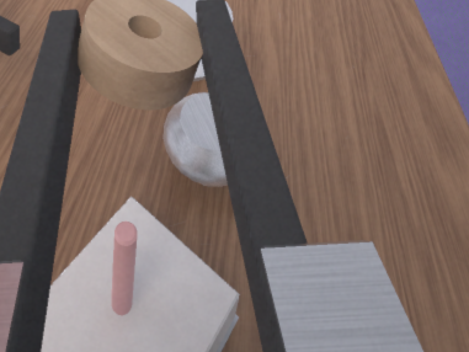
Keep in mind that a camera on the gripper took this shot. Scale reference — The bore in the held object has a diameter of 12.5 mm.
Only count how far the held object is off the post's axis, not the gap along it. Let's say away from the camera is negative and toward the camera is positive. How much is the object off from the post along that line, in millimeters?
-3.9 mm
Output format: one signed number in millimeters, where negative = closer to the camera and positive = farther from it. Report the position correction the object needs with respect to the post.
-3.9
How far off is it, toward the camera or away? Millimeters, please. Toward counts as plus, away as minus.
-3.9 mm
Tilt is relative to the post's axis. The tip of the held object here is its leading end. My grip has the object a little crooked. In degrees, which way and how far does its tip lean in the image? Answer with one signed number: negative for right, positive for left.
11°
